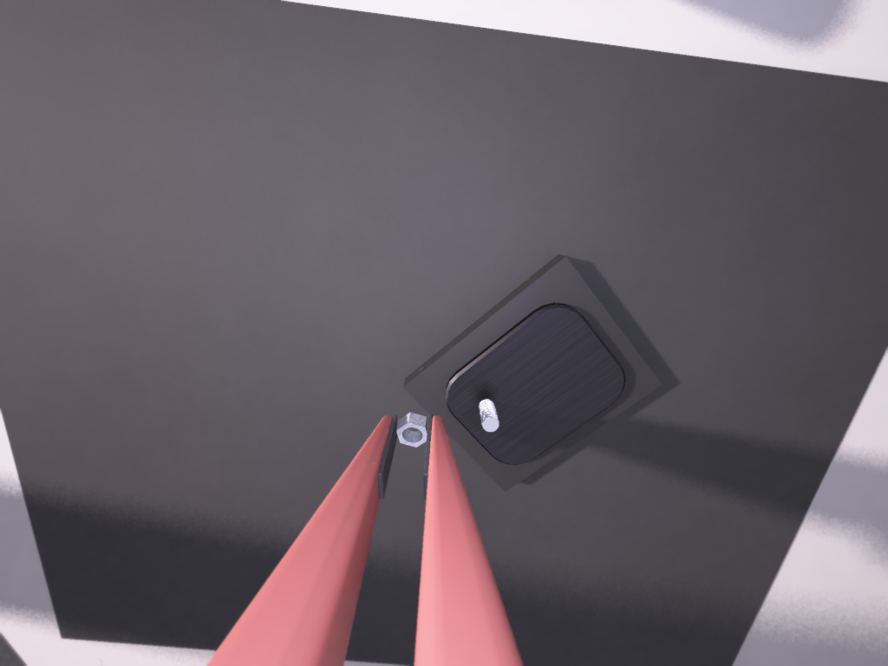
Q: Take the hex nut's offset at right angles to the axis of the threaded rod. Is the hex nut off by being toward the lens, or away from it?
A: Toward the lens, 3 mm.

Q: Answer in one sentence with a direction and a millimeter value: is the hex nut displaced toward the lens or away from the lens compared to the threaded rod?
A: It is displaced 3 mm toward the lens.

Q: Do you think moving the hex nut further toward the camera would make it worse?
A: Yes

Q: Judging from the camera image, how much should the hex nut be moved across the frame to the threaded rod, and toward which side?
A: 26 mm toward the right

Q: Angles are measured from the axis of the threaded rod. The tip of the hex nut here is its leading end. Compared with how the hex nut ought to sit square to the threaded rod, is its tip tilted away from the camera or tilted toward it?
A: Toward it

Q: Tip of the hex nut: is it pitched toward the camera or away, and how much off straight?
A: Toward, 13°

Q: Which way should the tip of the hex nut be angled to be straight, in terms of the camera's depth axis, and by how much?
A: Away from the camera, 13°
